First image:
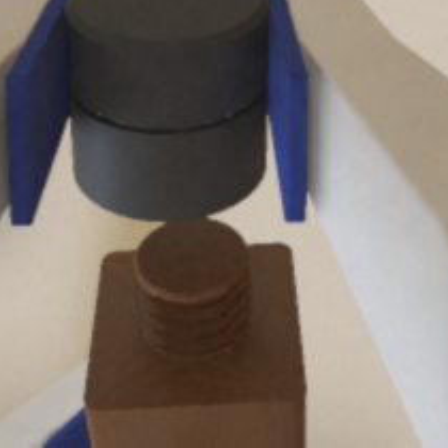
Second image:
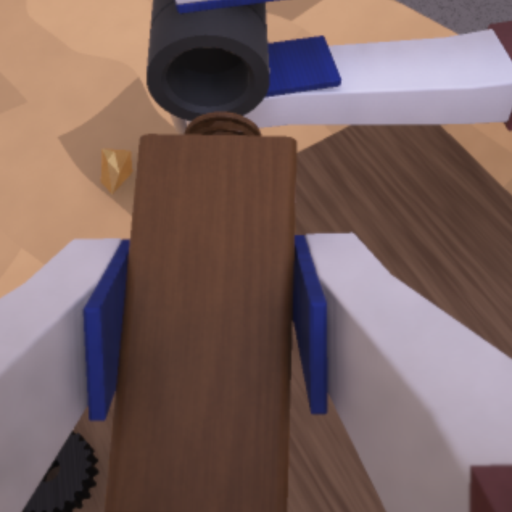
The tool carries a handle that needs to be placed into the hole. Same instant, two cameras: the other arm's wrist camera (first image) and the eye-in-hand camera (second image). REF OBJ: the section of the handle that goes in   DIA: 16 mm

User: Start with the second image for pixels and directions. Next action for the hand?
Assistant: Swing the handle's rear end 3° right and 3° closer to the camera, pivoting on its tip. Shift the handle 3.1 mm left and 2.5 mm closer to the camera. Then slide it straight in.
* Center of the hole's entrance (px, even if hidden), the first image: (170, 160)
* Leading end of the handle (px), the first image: (191, 253)
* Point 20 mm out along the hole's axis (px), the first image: (172, 284)
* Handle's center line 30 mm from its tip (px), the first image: (203, 419)
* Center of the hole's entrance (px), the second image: (208, 81)
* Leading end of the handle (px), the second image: (223, 135)
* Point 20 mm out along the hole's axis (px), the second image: (207, 156)
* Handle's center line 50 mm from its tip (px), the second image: (209, 377)
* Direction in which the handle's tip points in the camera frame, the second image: [0.02, -0.80, 0.60]
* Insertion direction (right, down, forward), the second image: [-0.03, -0.77, 0.64]
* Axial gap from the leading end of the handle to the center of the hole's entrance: 12.4 mm
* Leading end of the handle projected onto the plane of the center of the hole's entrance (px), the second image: (223, 90)
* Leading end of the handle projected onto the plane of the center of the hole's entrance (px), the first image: (190, 174)
